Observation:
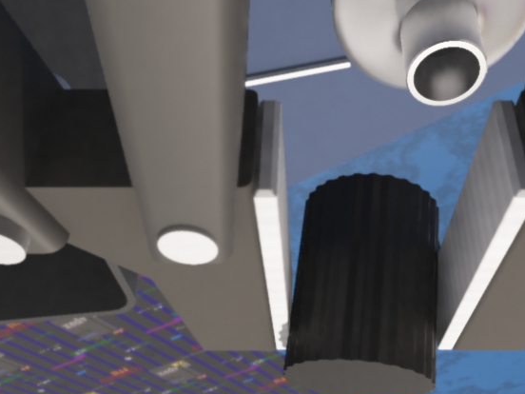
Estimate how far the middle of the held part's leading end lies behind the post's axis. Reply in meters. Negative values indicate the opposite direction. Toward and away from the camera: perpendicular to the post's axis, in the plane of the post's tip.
-0.0048
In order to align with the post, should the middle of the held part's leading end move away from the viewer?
Yes
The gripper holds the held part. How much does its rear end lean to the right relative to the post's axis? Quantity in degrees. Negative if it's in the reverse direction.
-7
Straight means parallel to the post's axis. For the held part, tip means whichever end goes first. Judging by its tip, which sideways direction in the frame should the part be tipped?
Left
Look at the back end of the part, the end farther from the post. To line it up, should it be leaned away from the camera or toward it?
Toward it
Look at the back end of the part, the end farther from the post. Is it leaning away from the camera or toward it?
Away
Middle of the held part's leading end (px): (371, 212)
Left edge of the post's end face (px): (406, 83)
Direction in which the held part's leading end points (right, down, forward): [0.11, -0.91, 0.39]
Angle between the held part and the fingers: 96°
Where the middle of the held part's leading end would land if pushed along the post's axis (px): (361, 66)
